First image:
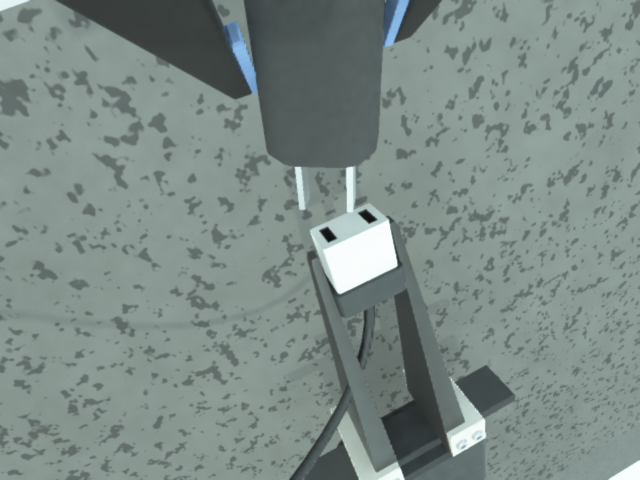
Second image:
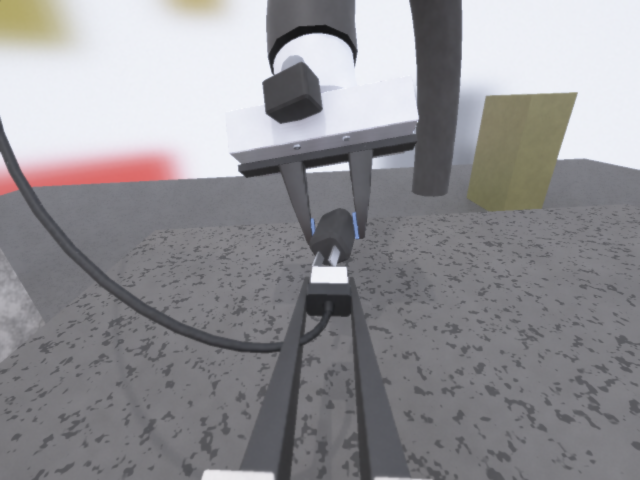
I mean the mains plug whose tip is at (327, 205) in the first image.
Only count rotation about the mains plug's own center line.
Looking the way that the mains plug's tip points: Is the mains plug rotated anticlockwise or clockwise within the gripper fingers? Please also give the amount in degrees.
22° clockwise

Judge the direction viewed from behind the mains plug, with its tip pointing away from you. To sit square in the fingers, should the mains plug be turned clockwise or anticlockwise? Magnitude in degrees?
22° anticlockwise

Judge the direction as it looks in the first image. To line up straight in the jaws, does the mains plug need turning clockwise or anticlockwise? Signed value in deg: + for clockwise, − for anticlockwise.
-22
